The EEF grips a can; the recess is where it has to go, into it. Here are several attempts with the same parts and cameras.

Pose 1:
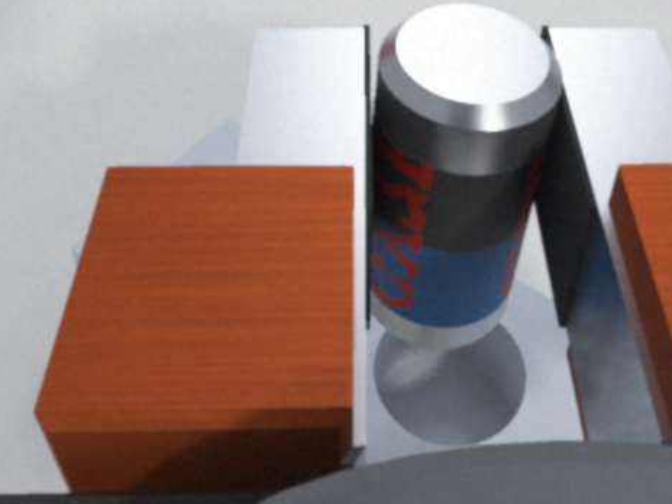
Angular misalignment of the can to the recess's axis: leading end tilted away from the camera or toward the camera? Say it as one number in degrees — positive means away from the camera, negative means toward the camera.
-1

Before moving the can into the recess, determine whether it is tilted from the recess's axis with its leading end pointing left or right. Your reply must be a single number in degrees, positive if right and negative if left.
-3
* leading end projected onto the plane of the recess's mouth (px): [425, 370]

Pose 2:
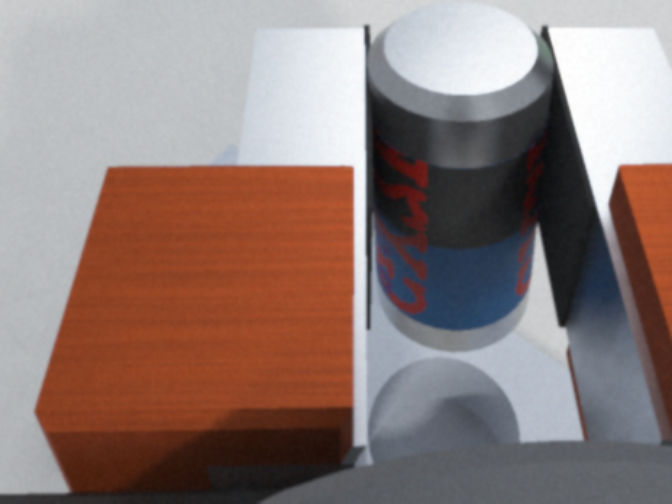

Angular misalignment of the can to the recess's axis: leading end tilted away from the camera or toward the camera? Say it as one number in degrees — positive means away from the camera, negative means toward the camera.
-7

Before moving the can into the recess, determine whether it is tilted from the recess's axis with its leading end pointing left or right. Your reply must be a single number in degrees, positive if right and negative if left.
4
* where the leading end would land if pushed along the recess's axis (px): [439, 387]

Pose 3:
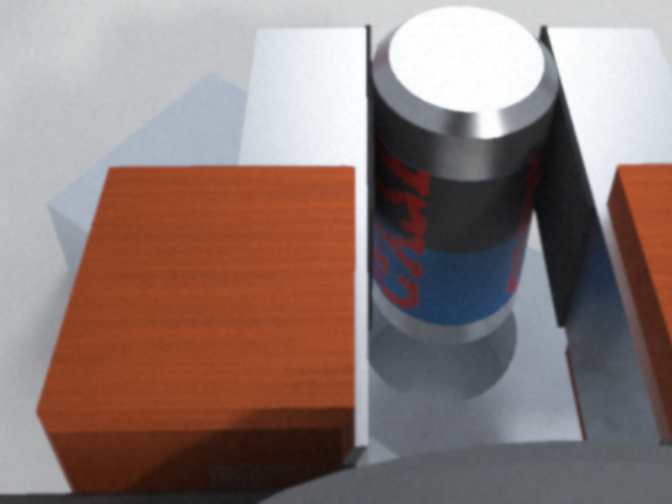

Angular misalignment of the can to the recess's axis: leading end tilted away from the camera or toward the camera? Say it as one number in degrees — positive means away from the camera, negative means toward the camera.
0

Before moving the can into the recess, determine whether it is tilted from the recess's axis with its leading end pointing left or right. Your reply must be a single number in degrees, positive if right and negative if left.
0
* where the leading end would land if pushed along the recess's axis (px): [437, 324]

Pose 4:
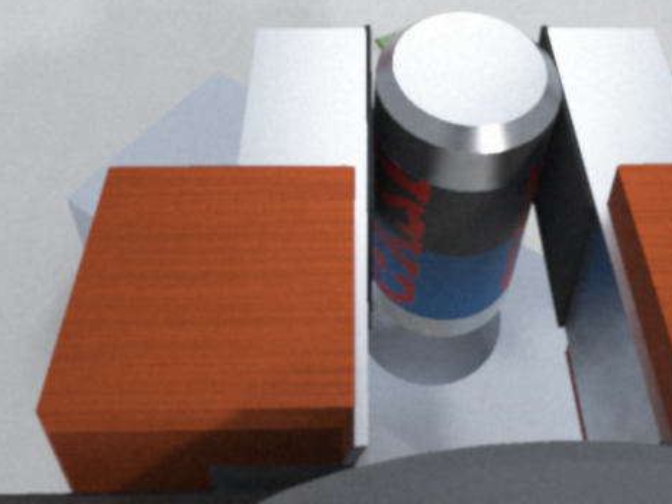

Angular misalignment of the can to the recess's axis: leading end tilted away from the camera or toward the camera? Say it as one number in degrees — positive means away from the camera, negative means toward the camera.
1

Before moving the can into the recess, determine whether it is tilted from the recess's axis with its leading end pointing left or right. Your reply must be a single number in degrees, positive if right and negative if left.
-2
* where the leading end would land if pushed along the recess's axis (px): [427, 342]

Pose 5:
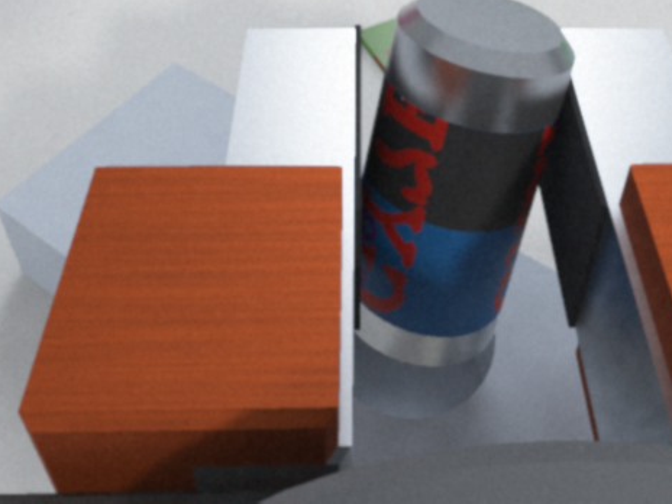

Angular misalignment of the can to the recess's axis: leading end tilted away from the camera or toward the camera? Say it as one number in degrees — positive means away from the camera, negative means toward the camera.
-18

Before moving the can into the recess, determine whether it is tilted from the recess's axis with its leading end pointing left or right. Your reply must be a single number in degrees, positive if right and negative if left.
-8
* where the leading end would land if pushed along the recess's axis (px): [411, 348]

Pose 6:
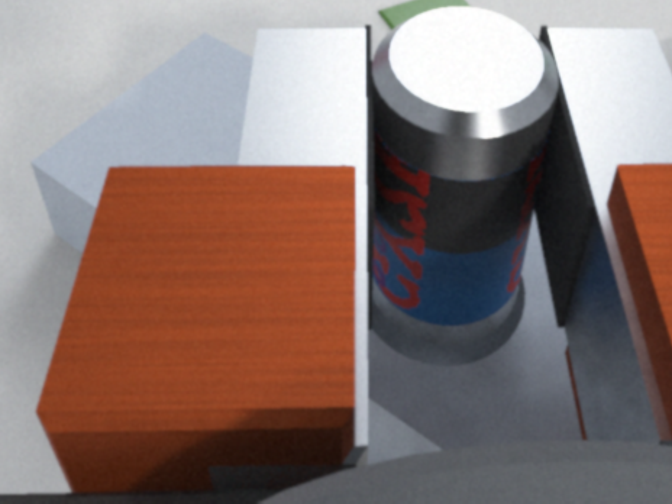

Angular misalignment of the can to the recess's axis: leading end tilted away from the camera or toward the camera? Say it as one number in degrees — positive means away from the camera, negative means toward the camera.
0

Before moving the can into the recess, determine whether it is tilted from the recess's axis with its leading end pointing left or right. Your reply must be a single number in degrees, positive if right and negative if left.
0
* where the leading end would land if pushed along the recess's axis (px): [442, 283]

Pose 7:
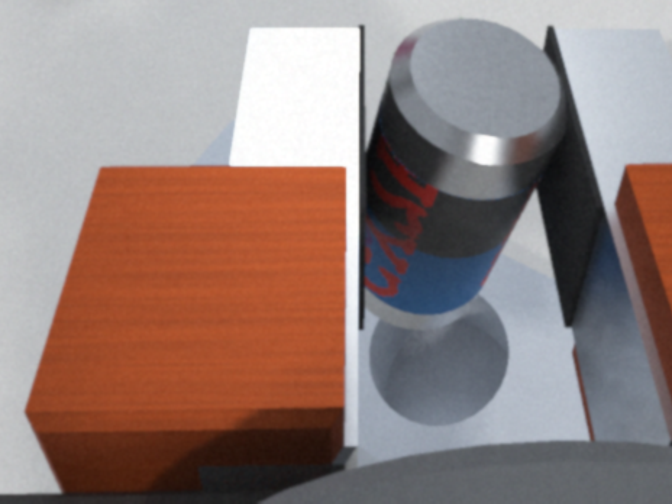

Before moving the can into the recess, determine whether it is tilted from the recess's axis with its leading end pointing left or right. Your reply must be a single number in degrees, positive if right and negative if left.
-20
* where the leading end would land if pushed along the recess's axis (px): [437, 346]

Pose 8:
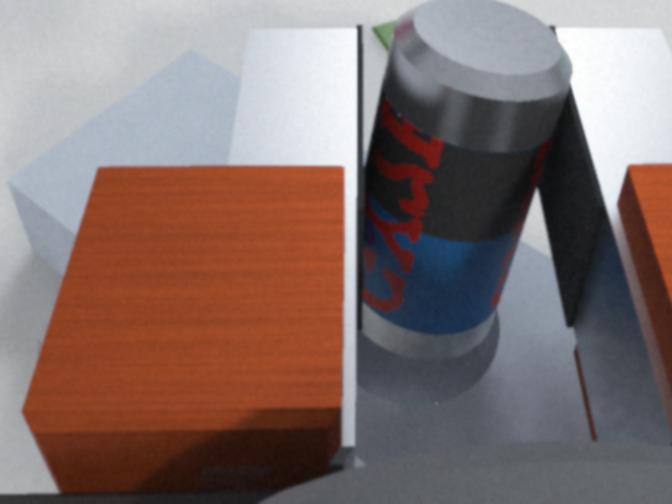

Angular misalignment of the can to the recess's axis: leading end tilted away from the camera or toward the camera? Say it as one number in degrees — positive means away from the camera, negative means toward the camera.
-11

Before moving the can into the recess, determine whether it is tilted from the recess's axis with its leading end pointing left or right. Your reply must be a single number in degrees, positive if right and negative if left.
-8
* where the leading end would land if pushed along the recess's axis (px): [413, 319]
